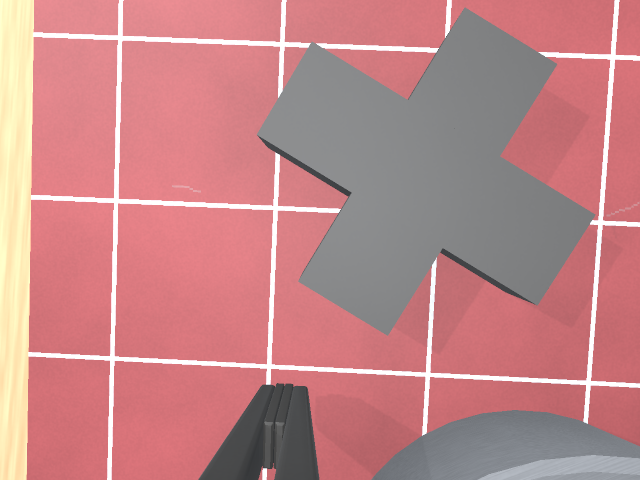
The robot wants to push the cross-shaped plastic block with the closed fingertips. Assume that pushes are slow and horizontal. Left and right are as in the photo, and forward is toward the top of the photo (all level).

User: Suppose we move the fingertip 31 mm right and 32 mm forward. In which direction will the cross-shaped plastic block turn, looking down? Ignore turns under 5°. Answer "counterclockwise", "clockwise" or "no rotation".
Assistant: counterclockwise

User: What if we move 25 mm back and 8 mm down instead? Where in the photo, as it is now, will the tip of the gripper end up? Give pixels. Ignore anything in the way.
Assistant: [288, 477]

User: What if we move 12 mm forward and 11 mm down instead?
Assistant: [288, 344]

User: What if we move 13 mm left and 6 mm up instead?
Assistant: [229, 410]
